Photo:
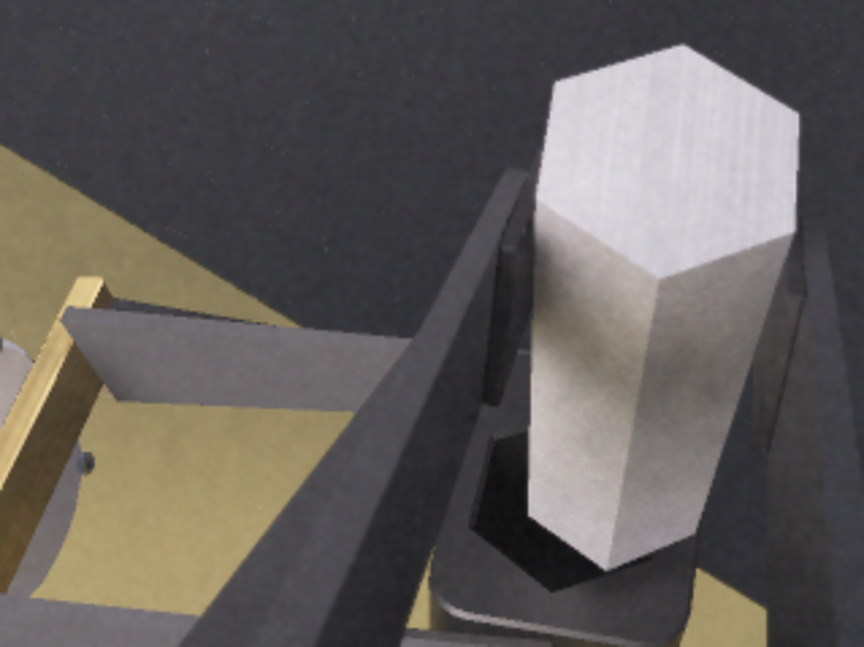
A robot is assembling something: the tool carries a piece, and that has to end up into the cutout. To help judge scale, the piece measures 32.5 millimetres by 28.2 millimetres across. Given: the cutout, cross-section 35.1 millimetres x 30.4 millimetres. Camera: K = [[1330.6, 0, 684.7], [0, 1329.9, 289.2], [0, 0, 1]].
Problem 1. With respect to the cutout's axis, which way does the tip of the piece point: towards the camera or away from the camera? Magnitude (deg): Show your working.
If it were straight, the piece would be seen about 29° from end-on
It's seen about 23° from end-on
Its tail end leans 29 - 23 = 6° towards the camera, so its tip points away from the camera
=> 6° away

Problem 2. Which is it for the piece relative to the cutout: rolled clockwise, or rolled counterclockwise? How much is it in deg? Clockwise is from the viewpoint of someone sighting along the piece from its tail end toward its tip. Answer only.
3° counterclockwise

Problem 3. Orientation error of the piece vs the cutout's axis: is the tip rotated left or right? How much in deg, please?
1° right

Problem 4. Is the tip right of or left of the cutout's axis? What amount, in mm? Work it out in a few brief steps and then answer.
Tip at [616, 479], cutout at [570, 494]
Gap along the axis ≈ 8.0 mm
Pushed straight in, it lands at [612, 501]
Its miss has a component of 41.9 px right
Scale that way ≈ 5.7 px/mm
Offset = 41.9 / 5.7 = 7.4 mm
=> 7.4 mm right
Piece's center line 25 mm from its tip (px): [627, 417]
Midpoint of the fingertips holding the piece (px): [657, 241]
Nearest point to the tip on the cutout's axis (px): [574, 472]
